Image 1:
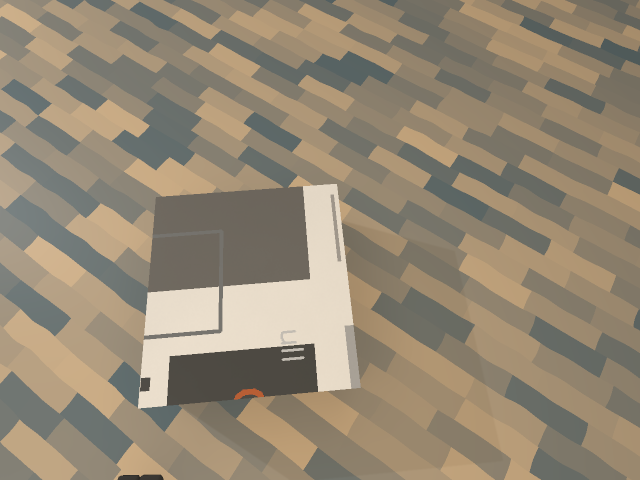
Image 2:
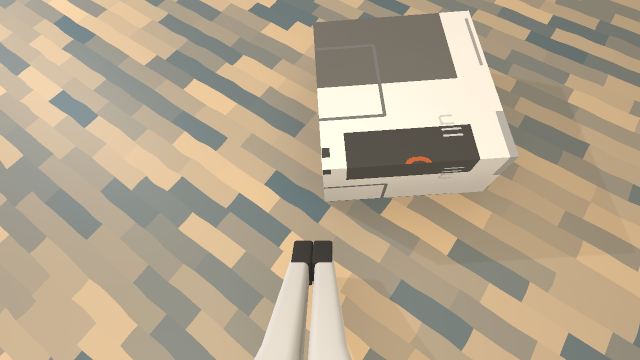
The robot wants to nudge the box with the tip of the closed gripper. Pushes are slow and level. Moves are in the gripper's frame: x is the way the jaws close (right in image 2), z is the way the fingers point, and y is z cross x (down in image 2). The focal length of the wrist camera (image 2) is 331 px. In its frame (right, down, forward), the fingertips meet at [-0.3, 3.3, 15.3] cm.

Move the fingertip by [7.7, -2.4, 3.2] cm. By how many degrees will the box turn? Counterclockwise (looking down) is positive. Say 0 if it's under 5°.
13
